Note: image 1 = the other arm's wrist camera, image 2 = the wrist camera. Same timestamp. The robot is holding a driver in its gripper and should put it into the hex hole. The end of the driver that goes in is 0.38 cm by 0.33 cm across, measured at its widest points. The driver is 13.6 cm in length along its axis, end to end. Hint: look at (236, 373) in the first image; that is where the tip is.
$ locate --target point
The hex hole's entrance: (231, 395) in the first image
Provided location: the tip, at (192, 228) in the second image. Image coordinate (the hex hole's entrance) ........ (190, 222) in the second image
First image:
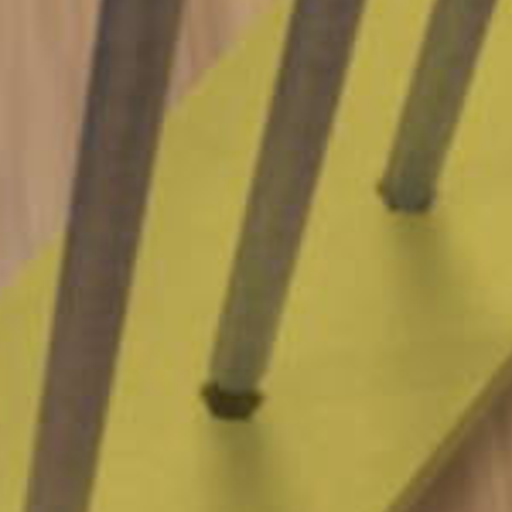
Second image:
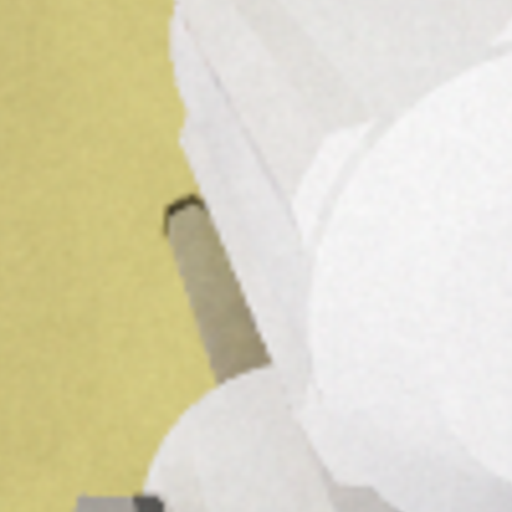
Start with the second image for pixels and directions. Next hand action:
It's lined up and straight, so push it straight in.
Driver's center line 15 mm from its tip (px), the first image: (276, 212)
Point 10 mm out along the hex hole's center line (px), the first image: (257, 293)
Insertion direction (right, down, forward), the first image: [-0.03, 0.50, 0.86]
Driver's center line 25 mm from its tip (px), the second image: (220, 304)
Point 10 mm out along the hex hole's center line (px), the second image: (201, 250)
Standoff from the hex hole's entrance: 2 mm
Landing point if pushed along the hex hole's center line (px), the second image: (189, 222)
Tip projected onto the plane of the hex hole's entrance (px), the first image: (231, 395)
